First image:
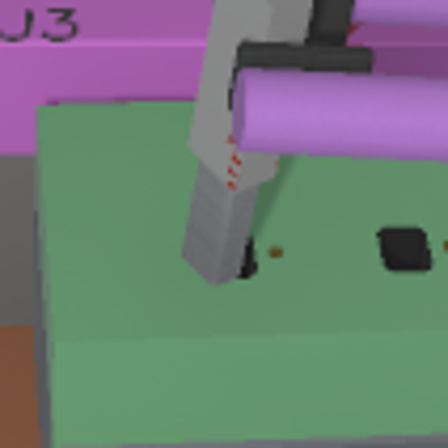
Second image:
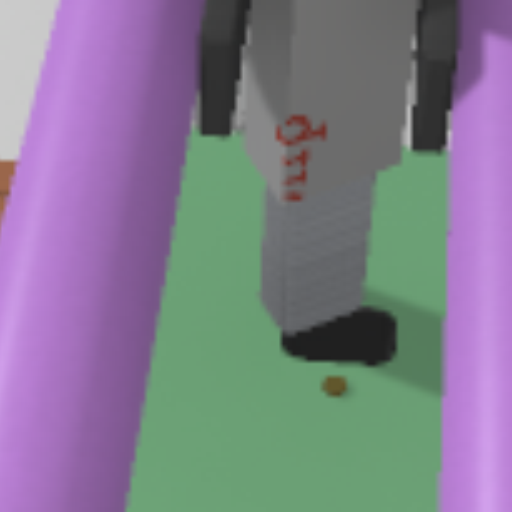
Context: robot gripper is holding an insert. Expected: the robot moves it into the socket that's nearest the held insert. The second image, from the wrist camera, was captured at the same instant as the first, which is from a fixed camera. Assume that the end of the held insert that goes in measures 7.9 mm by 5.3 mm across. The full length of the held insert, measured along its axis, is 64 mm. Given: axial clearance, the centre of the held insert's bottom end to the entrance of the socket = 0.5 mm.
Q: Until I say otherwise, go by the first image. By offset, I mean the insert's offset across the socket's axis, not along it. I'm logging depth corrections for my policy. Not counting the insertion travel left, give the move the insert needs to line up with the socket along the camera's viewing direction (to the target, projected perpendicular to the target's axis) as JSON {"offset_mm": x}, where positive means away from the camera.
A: {"offset_mm": 3.0}
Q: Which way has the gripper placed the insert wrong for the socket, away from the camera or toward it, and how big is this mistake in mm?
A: Toward the camera, 3.0 mm.
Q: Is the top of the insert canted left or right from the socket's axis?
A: Right
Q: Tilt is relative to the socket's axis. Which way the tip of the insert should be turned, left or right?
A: It should be turned to the right.
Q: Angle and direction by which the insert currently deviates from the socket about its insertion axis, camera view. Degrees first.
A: 31.8° counterclockwise
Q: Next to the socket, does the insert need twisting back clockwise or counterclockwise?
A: clockwise
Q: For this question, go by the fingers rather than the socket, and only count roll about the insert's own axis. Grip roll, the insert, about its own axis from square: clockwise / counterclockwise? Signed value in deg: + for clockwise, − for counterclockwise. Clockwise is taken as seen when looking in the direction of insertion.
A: -31.8
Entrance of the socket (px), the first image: (230,254)
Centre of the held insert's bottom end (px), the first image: (210,265)
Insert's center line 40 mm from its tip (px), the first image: (256,37)
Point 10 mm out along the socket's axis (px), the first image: (233,200)
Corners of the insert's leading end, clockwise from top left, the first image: (177,254), (208,241), (243,276), (212,289)
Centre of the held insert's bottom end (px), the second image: (310,301)
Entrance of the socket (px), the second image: (338,333)
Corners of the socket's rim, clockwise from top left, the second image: (287,302), (394,311), (391,364), (281,355)
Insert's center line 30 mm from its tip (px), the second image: (329,57)
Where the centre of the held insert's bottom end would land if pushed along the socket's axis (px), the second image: (310,305)
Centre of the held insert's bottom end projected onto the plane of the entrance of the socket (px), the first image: (210,268)
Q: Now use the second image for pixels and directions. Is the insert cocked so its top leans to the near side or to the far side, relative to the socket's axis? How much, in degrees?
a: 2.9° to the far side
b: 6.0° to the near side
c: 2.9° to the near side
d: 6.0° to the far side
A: b
